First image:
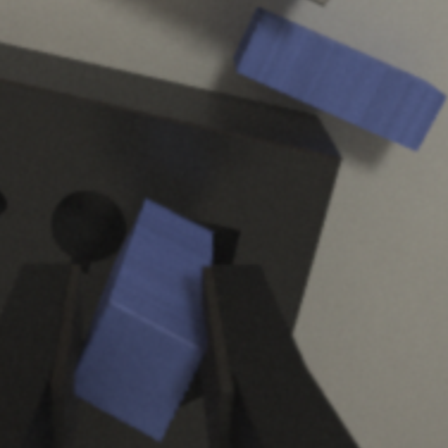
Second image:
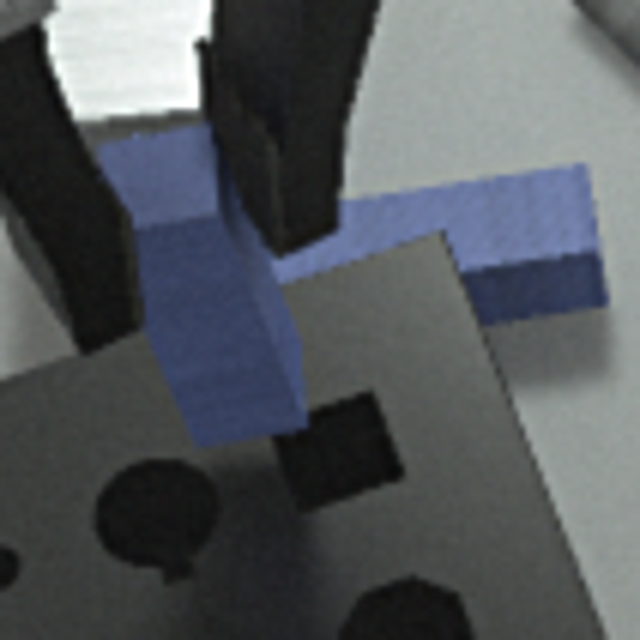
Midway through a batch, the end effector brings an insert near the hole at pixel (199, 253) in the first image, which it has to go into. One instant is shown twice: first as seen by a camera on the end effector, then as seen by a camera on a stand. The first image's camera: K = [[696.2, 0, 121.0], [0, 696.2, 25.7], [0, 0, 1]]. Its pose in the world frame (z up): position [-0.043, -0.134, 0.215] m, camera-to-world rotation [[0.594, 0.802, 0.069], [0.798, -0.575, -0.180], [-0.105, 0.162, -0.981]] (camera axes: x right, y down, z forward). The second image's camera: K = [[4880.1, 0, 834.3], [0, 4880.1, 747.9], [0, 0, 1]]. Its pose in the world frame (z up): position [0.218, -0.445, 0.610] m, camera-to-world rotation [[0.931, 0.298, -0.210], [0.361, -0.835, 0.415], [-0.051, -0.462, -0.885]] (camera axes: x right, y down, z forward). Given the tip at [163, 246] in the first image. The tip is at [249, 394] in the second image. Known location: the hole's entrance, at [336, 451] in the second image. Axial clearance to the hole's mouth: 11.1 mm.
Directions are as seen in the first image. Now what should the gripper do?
Tilt the insert's back end 3° right and 6° away from the camera, pivoting on its tip. Turn it 13° counterclockwise, as seen from its back end. Shift the insert 7.3 mm right and 6.6 mm away from the camera. Then guide it straight in.
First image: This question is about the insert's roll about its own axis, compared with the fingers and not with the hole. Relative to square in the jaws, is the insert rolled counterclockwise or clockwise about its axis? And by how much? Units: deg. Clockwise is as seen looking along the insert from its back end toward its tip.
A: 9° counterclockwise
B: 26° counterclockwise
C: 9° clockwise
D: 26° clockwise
D
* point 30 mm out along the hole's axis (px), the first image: [200, 338]
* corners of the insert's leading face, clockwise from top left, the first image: [146, 198], [212, 232], [180, 295], [115, 260]
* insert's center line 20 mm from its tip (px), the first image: [153, 291]
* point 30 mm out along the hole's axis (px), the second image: [302, 325]
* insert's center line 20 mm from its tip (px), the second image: [209, 301]
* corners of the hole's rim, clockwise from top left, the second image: [265, 424], [373, 387], [408, 478], [299, 515]
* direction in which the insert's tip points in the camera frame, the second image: [0.14, 0.52, 0.85]
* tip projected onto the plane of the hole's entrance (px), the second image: [262, 440]
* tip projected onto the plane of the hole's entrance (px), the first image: [165, 221]
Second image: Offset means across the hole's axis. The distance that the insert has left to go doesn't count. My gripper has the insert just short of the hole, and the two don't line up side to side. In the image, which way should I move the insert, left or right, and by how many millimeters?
Right, 8.7 mm
